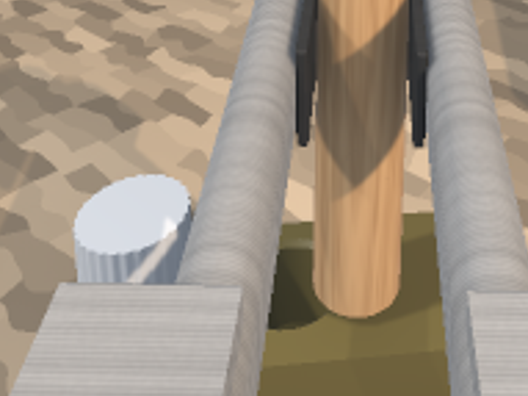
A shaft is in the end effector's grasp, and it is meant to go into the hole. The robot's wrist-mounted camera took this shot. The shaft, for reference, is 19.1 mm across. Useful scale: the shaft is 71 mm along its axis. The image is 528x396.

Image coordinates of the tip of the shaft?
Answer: (356, 279)
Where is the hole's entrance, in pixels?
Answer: (289, 281)
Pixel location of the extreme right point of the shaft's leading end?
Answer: (399, 276)
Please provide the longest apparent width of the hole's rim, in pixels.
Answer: 103 px
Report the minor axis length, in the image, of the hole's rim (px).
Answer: 80 px
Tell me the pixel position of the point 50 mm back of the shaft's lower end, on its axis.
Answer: (361, 67)
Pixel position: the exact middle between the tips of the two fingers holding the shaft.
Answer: (363, 10)
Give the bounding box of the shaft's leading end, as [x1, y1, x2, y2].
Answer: [313, 245, 399, 317]
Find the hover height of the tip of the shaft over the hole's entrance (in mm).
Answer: 3 mm
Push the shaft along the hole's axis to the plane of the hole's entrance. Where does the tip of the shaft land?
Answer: (356, 292)
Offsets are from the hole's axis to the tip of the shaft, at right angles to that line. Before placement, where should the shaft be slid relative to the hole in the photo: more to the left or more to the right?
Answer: It should be slid more to the left.
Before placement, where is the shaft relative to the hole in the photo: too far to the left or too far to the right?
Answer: It's too far to the right.
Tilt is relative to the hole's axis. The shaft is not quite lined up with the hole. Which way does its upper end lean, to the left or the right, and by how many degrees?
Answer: To the right, 3.5°
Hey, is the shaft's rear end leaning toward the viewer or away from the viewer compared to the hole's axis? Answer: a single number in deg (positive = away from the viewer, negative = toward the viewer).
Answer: -1.3
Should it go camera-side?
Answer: No.
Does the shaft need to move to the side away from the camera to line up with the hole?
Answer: Yes
